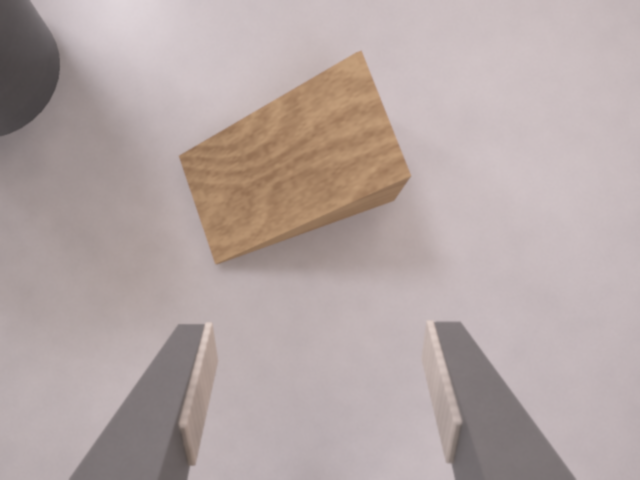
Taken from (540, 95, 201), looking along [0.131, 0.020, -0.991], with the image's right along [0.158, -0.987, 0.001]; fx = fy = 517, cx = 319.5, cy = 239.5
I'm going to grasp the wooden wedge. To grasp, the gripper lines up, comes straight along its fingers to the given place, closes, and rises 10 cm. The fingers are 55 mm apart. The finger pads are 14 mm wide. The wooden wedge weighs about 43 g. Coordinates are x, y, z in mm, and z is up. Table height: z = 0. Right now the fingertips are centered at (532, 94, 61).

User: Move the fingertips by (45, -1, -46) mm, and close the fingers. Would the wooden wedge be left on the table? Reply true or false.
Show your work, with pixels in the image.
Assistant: Open fingertips: (266, 210) and (416, 209)
Their height above the table: 15 mm
Way in: a finger hits the wooden wedge at (264, 232).
Answer: true
